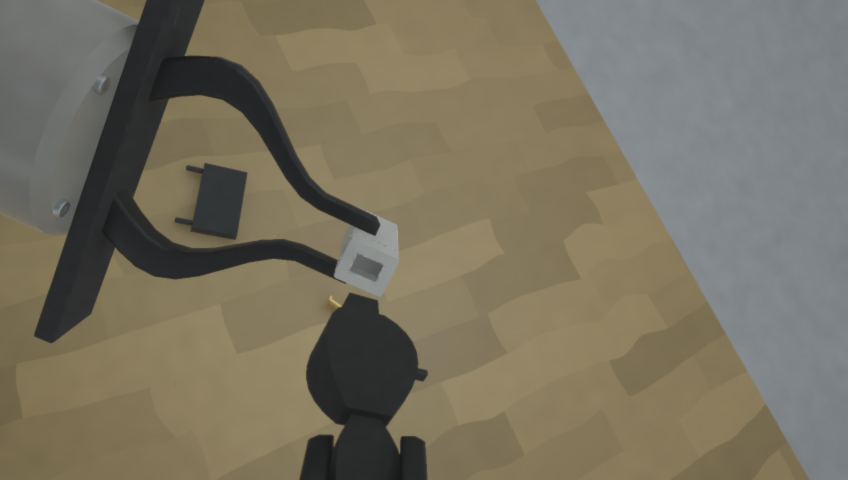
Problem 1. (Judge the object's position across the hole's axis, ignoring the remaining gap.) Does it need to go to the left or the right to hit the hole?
right

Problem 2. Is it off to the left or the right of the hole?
left

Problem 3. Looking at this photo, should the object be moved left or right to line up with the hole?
It should be moved right.

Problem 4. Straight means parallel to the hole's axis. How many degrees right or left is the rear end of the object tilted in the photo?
6° right.

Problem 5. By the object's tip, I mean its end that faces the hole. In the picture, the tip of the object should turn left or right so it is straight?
right

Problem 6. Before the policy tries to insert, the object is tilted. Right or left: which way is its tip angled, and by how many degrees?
Left, 6 degrees

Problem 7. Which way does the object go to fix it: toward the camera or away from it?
Toward the camera, 2.0 mm.

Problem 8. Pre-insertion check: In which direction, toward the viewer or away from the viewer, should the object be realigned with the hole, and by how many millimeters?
Toward the viewer, 2.0 mm

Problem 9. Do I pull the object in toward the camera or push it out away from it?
Pull it in toward the camera, 2.0 mm.

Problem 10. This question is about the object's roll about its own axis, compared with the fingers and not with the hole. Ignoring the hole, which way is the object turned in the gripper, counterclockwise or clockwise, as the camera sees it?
It's turned clockwise in the gripper.

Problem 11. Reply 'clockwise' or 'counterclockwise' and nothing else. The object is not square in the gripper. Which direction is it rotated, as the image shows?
clockwise

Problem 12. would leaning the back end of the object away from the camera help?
no

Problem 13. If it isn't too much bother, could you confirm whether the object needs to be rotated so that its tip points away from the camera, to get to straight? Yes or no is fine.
Yes
